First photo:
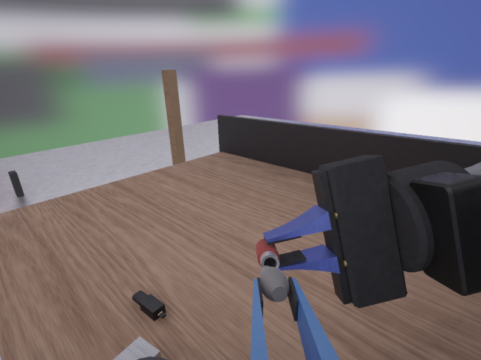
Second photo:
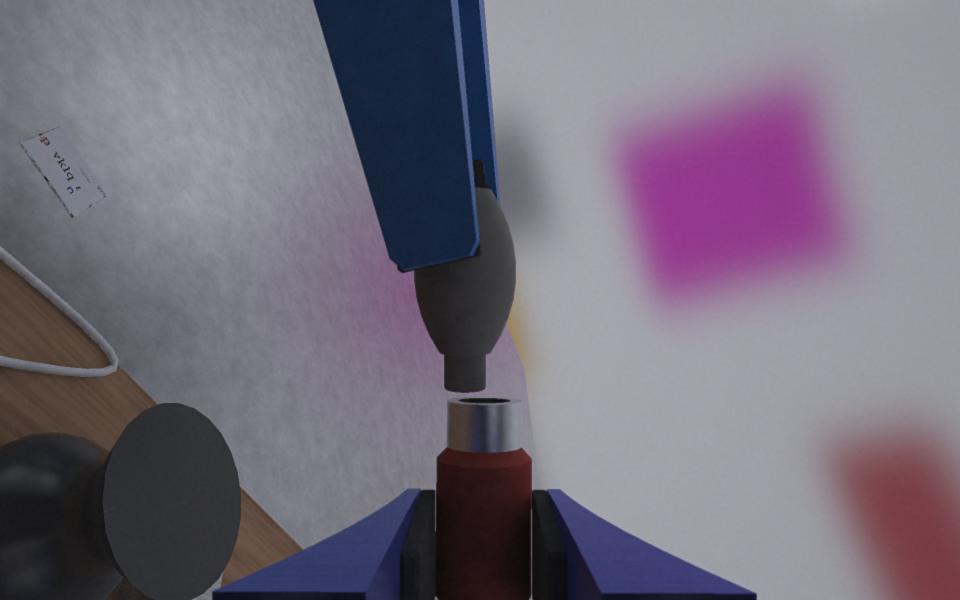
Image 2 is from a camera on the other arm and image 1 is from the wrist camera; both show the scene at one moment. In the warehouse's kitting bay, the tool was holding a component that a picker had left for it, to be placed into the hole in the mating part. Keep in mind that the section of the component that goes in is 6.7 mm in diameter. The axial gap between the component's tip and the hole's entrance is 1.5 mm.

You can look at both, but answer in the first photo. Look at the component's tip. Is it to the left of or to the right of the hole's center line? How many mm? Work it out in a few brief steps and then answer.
Tip at (266, 270), hole at (270, 263)
Gap along the axis ≈ 1.5 mm
Pushed straight in, it lands at (265, 269)
Its miss has a component of 5.7 px left
Scale that way ≈ 1.59 px/mm
Offset = 5.7 / 1.59 = 3.6 mm
Final answer: 3.6 mm left
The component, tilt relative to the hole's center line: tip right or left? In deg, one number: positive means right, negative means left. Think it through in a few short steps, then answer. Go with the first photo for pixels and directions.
Tip at (266, 270)
30 mm back along its center line: (279, 292)
If it were straight, that would be at (272, 294)
The difference has a component of 7.0 px right
At about 1.93 px/mm, that's 7.0 / 1.93 = 3.6 mm
Its rear end leans asin(3.6 / 30) = 7° that way, so its tip points left
Final answer: -7
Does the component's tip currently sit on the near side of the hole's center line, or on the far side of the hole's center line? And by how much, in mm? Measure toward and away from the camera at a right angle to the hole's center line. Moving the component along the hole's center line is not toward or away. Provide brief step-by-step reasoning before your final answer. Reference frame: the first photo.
The first photo: tip at (266, 270), hole at (270, 263)
The second photo: tip at (465, 388), hole at (484, 400)
Let g be the gap along the axis, d the offset away from the first photo's camera, and s the offset to the right in the first photo
s ≈ -3.6 mm
In the first photo it looks 3.2 mm out along the axis: 0.39 g + 0.92 d + 0.02 s = 3.2
In the second photo it looks 1.9 mm out along the axis: 0.99 g - 0.01 d - 0.11 s = 1.9
Solving: g = 1.5 mm, d = 2.9 mm
Final answer: 2.9 mm to the far side
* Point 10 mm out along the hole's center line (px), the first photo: (272, 270)
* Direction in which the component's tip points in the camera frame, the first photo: [-0.12, -0.09, 0.99]
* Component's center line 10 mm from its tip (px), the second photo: (465, 326)
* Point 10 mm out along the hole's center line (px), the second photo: (484, 335)
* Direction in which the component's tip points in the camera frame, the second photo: [0.00, 1.00, 0.06]
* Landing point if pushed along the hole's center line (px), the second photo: (464, 398)
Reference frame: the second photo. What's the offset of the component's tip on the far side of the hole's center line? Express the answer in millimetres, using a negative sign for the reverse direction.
3.5
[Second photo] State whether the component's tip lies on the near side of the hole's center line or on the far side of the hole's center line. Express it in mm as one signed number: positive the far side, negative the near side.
3.5
